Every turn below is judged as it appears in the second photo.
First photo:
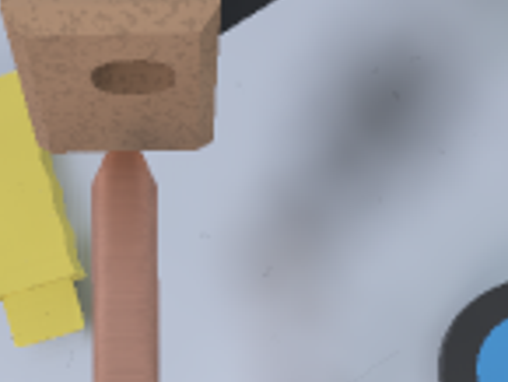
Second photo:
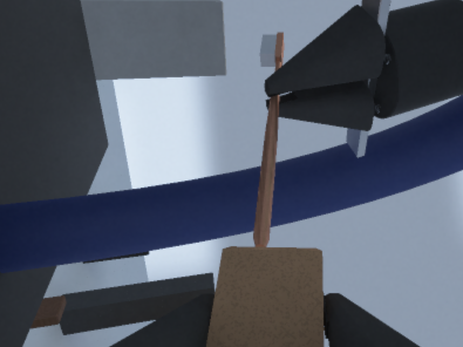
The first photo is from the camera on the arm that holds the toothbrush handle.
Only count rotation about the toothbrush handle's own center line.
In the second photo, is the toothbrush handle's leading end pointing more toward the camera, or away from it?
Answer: toward
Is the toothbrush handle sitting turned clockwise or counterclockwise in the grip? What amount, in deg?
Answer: 0°
